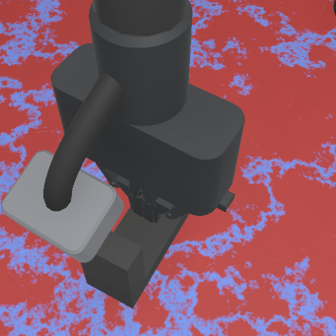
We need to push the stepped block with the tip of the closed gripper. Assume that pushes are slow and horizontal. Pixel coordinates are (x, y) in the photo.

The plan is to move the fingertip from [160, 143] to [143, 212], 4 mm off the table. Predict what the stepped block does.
It slides along with almost no turn.
